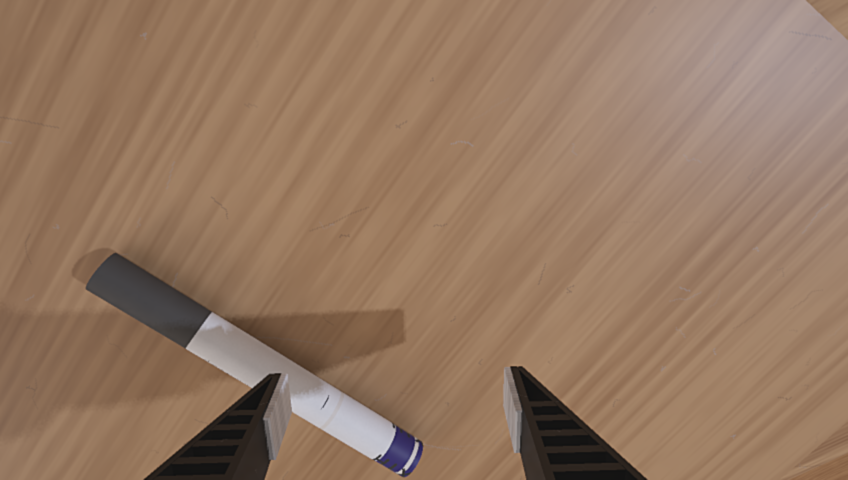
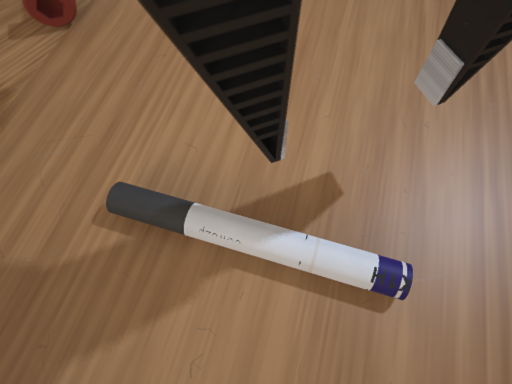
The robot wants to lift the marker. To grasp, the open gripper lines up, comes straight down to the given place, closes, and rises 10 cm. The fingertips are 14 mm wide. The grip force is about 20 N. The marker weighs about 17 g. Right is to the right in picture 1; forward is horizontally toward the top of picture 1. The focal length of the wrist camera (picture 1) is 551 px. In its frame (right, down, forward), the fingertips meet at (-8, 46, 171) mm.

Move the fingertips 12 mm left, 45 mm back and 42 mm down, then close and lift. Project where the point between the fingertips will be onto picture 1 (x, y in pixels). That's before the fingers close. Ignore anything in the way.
(374, 420)

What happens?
It's held firmly, and lifts cleanly.

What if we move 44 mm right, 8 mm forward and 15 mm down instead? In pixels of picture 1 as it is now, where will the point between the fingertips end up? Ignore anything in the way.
(532, 340)

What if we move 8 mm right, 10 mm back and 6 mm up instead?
(421, 428)

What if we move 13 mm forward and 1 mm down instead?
(396, 351)

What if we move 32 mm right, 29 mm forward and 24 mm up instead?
(519, 346)
